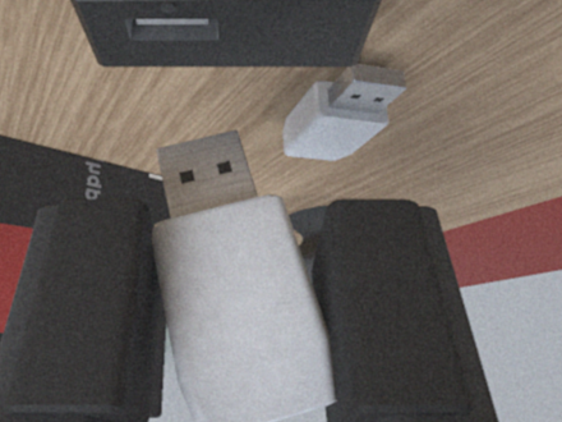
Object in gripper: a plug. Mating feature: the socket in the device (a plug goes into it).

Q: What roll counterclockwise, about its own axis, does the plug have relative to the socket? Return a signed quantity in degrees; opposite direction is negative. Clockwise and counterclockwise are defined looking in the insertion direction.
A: 0
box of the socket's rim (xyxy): [123, 19, 218, 40]
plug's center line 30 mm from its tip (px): [253, 360]
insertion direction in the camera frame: [0.00, -0.90, 0.44]
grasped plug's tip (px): [197, 145]
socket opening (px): [172, 30]
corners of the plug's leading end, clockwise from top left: [155, 147], [237, 128], [237, 143], [159, 162]
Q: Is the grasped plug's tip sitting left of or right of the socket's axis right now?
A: right
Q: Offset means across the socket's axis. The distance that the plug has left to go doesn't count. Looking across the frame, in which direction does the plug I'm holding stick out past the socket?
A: To the right.
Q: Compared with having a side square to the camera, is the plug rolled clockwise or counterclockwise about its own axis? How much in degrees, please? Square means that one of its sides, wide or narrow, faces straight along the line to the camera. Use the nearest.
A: clockwise, 3 deg
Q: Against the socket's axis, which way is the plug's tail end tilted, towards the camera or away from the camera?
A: towards
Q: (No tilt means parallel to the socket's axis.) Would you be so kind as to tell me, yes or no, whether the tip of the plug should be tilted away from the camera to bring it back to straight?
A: No
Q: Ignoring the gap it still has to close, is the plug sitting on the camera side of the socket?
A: No
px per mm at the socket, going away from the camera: 4.3
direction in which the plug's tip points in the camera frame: [-0.26, -0.82, 0.52]
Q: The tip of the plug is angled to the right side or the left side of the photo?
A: It is angled to the left side.
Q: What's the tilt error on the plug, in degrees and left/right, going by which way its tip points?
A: 14° left
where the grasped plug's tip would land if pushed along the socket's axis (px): [200, 75]
